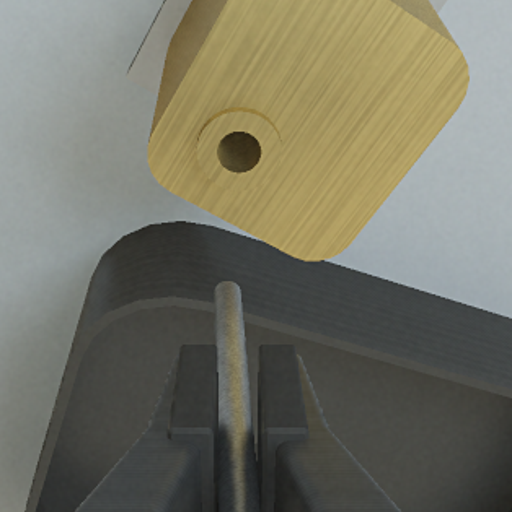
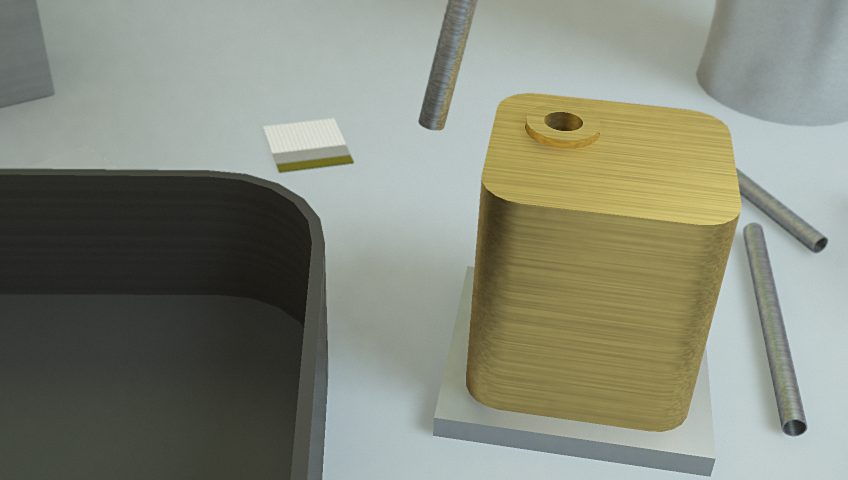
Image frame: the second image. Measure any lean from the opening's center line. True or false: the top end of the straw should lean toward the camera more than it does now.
True
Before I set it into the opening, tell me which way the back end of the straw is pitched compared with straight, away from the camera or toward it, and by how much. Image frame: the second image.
Away from the camera by 3°
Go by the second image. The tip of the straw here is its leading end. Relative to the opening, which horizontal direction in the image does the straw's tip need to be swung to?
Right
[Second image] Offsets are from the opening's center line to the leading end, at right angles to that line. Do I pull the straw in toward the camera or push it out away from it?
Push it out away from the camera, 10 mm.
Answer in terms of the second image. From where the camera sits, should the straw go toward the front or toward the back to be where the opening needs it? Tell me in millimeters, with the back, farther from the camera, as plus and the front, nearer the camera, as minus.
+10 mm
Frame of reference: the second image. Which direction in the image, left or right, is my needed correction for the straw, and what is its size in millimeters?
Right, 25 mm
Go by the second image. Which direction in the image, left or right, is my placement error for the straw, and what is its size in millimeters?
Left, 25 mm
